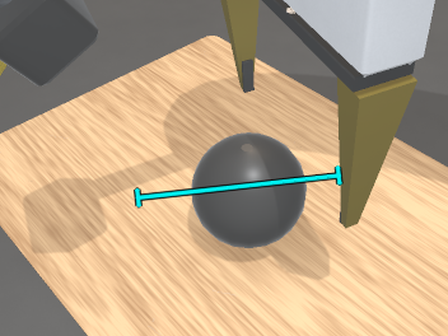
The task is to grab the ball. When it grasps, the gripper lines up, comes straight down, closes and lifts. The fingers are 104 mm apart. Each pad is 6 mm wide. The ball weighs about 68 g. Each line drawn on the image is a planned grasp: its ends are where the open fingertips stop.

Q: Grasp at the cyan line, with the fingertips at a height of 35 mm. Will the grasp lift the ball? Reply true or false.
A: true
